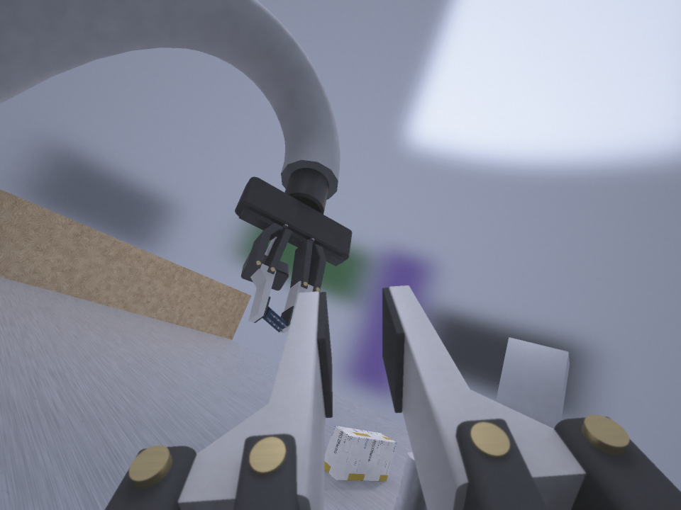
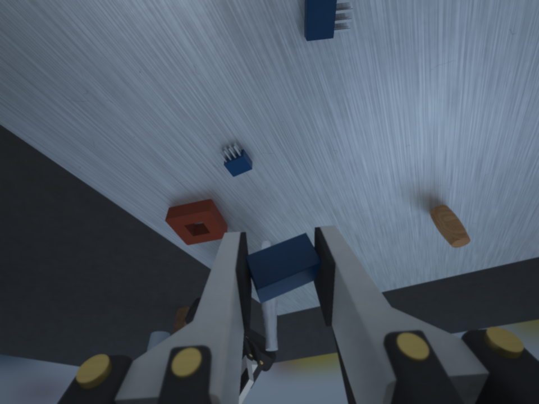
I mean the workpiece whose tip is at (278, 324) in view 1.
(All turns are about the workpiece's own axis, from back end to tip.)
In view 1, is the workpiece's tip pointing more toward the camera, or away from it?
Toward
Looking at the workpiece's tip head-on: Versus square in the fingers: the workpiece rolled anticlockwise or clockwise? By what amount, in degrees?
Clockwise, 19 deg
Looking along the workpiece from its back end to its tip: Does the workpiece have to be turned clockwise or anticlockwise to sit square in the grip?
Clockwise
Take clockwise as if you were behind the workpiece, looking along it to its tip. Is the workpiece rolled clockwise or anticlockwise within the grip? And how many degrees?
Anticlockwise, 19 deg
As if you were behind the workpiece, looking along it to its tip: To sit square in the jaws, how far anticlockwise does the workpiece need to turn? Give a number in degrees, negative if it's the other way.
-19
